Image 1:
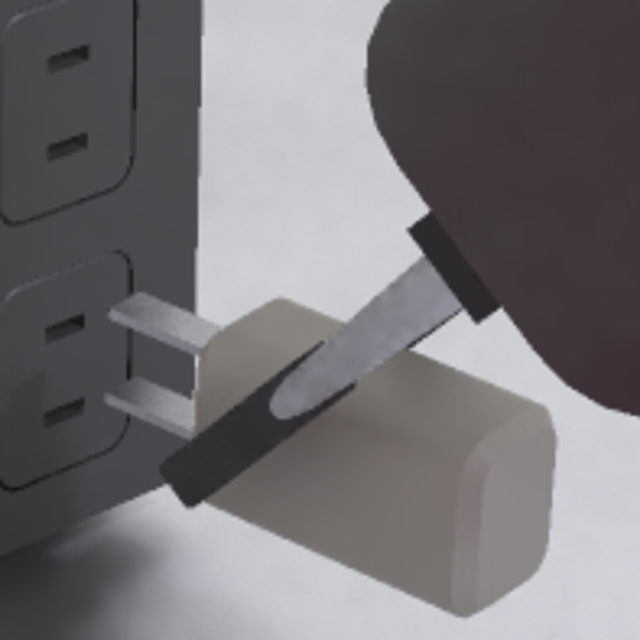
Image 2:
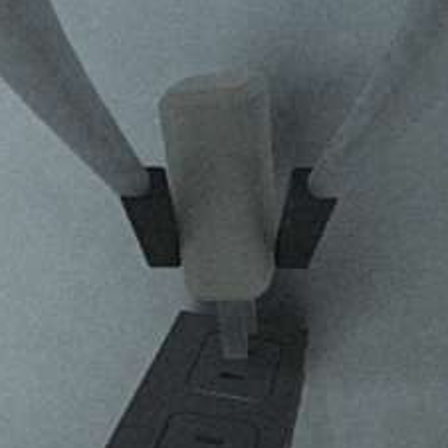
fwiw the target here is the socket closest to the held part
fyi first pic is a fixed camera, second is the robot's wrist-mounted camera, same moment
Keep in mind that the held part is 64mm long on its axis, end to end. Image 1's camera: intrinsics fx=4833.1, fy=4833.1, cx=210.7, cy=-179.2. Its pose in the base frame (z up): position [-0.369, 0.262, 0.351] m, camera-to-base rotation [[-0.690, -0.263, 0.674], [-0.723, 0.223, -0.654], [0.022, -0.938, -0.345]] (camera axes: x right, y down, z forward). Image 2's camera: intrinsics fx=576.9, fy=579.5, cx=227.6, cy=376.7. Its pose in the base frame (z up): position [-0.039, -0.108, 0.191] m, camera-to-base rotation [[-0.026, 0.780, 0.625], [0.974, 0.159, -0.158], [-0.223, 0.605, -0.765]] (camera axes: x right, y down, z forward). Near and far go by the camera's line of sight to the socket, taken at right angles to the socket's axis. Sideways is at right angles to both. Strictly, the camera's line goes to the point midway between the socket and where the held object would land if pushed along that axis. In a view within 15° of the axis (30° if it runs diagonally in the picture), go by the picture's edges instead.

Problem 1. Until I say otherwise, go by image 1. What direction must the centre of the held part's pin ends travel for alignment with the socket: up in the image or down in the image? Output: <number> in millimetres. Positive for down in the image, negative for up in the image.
+6.3
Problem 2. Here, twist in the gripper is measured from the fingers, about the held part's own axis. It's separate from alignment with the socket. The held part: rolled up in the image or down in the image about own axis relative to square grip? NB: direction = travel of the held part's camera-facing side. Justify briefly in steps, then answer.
Across its tip, its midline runs from (118, 393) to (122, 299)
Square in the fingers, that would run from (125, 388) to (115, 303)
So it's rolled about 12° up in the image
Answer: Up
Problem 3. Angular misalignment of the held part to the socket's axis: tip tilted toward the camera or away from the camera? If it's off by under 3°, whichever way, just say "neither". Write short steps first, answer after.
If it were straight, the held part would be seen about 49° from end-on
It's seen about 57° from end-on
Its back end leans 57 - 49 = 8° away from the camera, so its tip points toward the camera
Answer: Toward
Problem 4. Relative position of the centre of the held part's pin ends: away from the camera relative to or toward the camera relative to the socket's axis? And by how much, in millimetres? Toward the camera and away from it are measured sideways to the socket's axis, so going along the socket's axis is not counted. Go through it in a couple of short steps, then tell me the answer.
Image 1: tip at (120, 346), socket at (64, 371)
Image 2: tip at (240, 345), socket at (236, 363)
Let g be the gap along the axis, d the offset away from image 1's camera, and s the offset downward in image 1
s ≈ -6.3 mm
In image 1 it looks 5.2 mm out along the axis: 0.75 g + 0.66 d = 5.2
In image 2 it looks 0.9 mm across the axis (right is positive): -0.68 d + 0.73 s = 0.9
Solving: g = 14.0 mm, d = -8.1 mm
Answer: Toward, 8.1 mm
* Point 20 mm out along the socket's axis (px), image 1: (165, 422)
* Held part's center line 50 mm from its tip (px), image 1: (426, 478)
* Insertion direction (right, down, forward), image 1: [-0.69, -0.26, 0.67]
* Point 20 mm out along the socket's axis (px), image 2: (239, 305)
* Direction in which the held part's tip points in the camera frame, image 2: [0.10, 0.82, 0.56]
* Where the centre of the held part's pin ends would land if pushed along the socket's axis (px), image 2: (238, 385)
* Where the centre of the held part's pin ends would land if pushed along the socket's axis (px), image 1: (49, 311)
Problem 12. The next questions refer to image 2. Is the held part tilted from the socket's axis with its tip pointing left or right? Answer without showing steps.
Right
